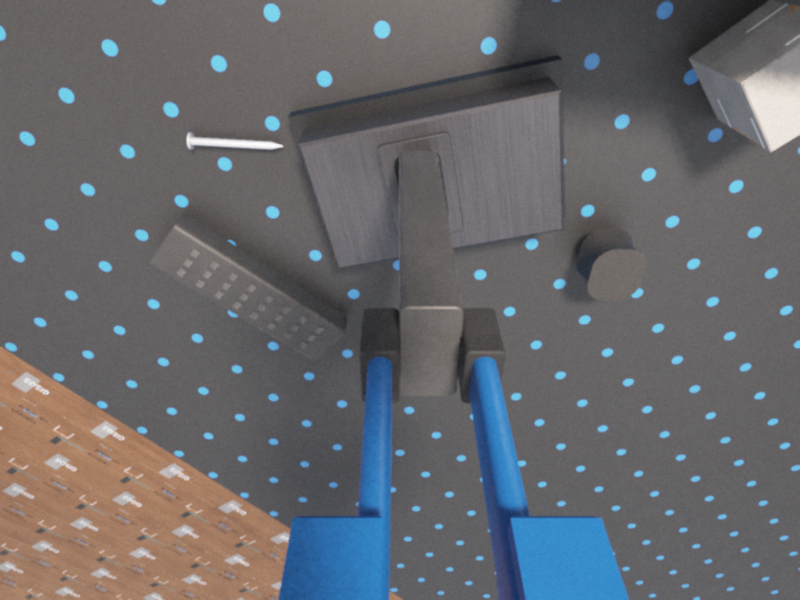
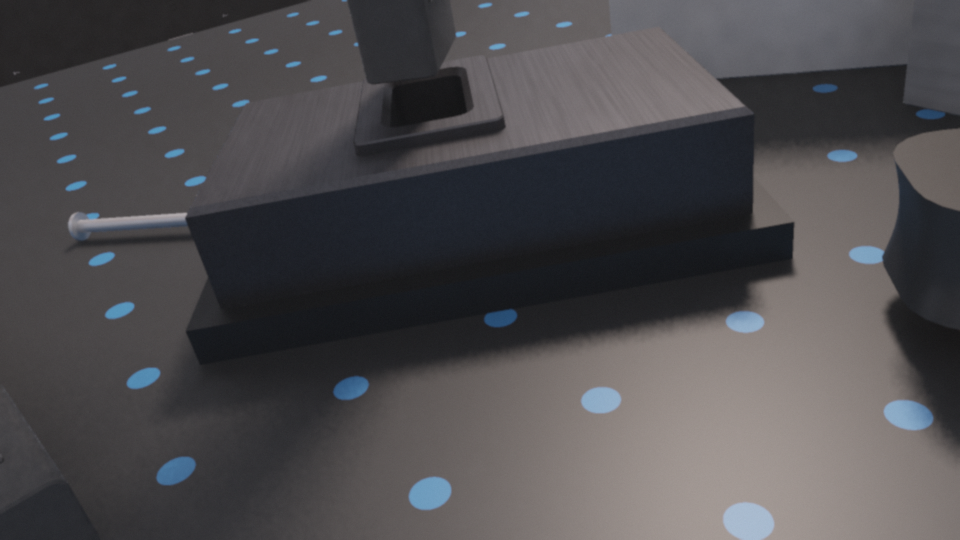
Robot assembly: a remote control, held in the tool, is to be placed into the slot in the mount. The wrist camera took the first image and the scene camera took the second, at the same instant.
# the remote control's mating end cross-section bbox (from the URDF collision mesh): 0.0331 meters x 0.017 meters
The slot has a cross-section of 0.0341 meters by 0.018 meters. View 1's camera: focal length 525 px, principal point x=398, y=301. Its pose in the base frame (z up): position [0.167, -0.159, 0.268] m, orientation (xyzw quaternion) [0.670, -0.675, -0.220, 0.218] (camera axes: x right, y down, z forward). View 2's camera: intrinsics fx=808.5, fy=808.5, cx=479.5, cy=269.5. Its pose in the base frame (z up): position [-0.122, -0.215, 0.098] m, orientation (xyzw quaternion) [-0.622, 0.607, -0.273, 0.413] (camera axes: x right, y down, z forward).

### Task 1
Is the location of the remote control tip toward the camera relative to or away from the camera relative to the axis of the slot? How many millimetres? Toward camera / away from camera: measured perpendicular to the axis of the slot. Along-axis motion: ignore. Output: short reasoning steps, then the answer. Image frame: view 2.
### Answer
View 2: tip at x=414, y=59, slot at x=426, y=94
View 1: tip at x=417, y=185, slot at x=422, y=190
Let g be the gap along the axis, d the offset away from view 2's camera, and s the offset to the right in view 2
s ≈ -1.1 mm
In view 2 it looks 8.8 mm out along the axis: 0.95 g + 0.31 d = 8.8
In view 1 it looks -2.5 mm out along the axis: 0.41 g - 0.9 d - 0.13 s = -2.5
Solving: g = 7.2 mm, d = 6.2 mm
Answer: Away, 6.2 mm
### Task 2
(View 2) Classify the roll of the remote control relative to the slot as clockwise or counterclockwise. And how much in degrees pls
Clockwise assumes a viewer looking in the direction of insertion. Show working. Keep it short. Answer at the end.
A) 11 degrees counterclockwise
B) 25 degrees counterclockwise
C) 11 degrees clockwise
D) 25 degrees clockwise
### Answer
Across its tip, its midline runs from x=382, y=63 to x=446, y=55
Matched to the slot, that would run from x=381, y=65 to x=446, y=53
So it's rolled about 11° clockwise
Answer: C
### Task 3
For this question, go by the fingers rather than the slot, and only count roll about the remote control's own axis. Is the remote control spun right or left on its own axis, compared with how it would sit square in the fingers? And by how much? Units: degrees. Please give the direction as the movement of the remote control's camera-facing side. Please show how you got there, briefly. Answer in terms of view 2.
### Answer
Across its tip, its midline runs from x=382, y=63 to x=446, y=55
Square in the fingers, that would run from x=382, y=63 to x=446, y=55
So it's rolled about 0°
Answer: 0 degrees
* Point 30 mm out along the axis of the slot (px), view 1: x=424, y=220
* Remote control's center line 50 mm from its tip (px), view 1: x=421, y=239
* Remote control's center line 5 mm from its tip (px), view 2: x=410, y=38
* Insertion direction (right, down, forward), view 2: [0.16, 0.84, 0.51]
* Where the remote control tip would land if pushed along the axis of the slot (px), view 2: x=420, y=87
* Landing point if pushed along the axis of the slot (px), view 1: x=417, y=179
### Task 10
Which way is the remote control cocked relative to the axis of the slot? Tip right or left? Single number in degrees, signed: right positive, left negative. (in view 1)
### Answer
0
